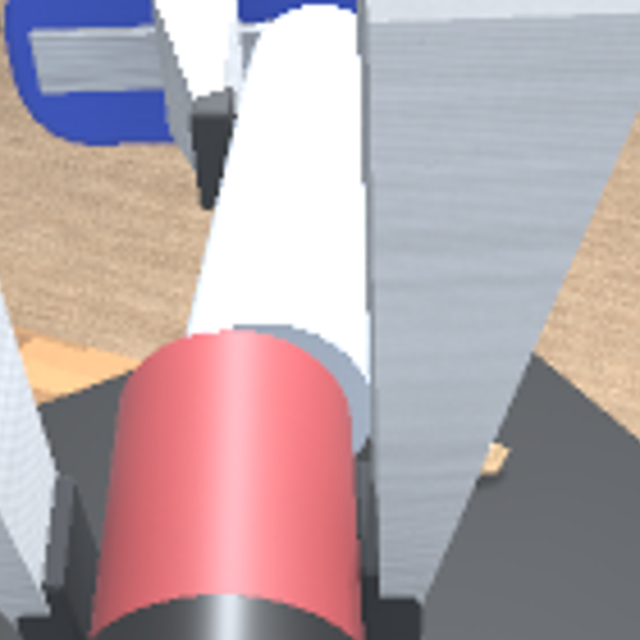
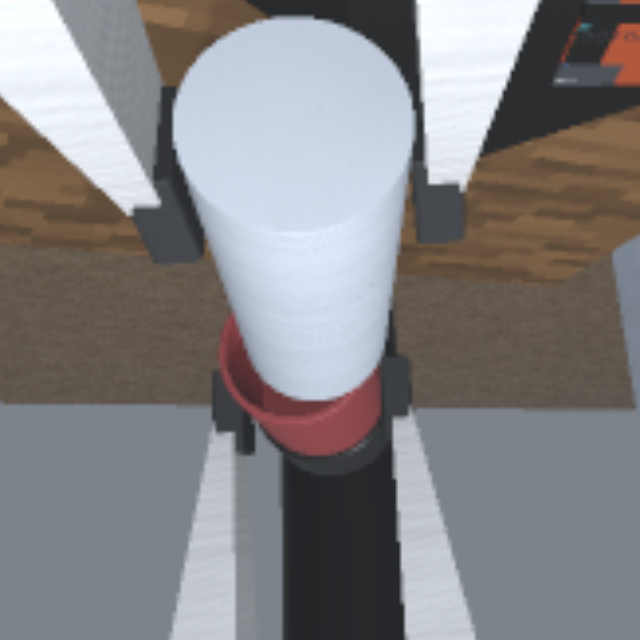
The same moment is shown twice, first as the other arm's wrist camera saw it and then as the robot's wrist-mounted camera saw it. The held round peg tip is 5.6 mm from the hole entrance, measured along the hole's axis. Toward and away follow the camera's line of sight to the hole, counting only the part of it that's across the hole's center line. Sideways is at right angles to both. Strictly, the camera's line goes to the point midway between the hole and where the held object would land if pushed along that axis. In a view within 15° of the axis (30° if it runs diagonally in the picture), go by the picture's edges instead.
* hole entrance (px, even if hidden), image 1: (236, 424)
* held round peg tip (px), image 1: (274, 406)
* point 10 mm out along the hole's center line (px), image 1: (237, 380)
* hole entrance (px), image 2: (294, 347)
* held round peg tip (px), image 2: (316, 331)
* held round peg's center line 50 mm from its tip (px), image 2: (308, 252)
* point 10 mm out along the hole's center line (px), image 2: (288, 336)
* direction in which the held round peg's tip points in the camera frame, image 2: [-0.11, 0.35, 0.93]
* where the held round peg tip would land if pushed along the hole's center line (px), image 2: (319, 338)
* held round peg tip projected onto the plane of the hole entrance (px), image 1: (274, 431)
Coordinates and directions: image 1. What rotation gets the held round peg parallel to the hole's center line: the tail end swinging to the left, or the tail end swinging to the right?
left
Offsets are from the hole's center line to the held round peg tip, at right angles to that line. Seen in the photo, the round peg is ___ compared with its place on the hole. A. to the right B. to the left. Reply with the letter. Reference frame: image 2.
A
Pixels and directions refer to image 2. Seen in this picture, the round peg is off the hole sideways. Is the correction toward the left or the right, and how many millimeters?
Toward the left, 5 mm
